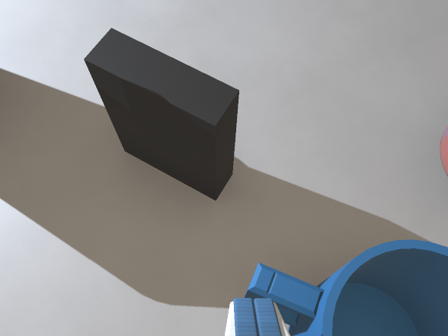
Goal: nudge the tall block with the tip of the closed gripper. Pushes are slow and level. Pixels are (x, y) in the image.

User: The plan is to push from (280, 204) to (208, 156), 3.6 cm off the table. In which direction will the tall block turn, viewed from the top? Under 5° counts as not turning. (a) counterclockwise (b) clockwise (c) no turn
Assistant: c

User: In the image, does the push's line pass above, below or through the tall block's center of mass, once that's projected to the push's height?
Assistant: Through it

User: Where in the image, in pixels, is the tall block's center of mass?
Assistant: (171, 126)

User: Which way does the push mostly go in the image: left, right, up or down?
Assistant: left
